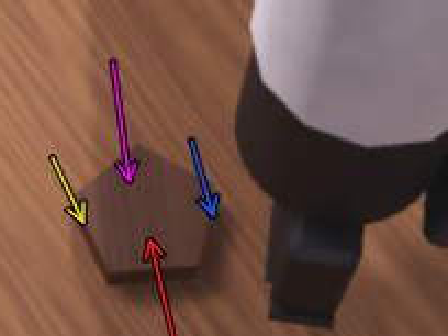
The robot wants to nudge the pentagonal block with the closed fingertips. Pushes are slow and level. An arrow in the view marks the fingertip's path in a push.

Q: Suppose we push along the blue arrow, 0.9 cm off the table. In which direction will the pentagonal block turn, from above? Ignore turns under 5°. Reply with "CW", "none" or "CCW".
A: CW

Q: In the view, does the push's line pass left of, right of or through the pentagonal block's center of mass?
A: Right of it

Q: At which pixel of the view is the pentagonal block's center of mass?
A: (145, 219)
